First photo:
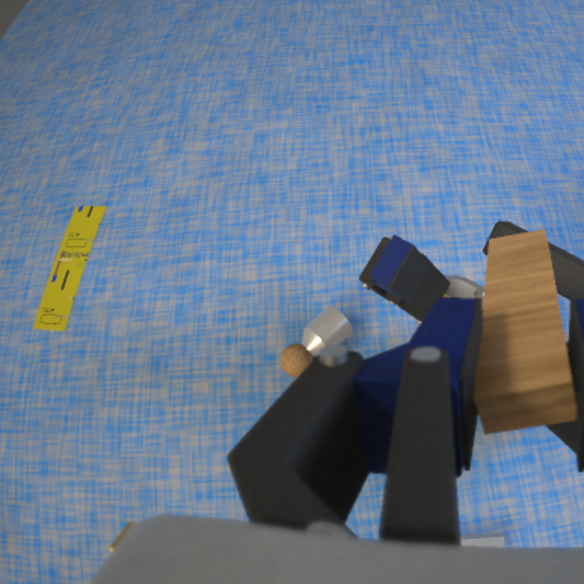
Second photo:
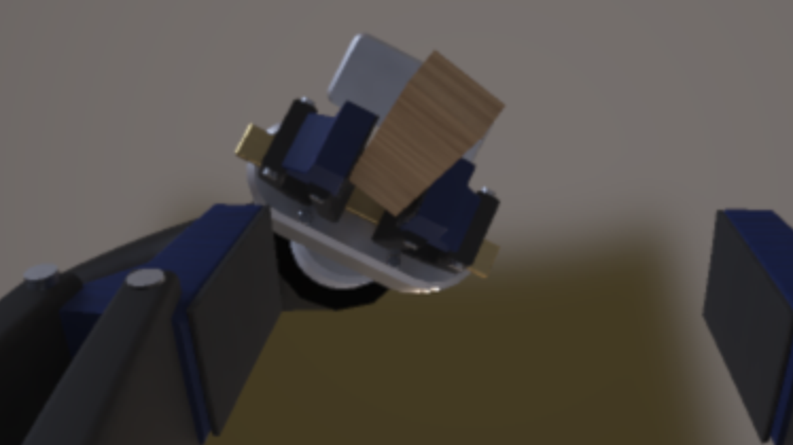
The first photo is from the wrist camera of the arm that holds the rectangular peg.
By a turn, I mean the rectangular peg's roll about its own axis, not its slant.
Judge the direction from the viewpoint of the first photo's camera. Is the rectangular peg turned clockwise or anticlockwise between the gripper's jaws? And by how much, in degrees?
anticlockwise, 11°
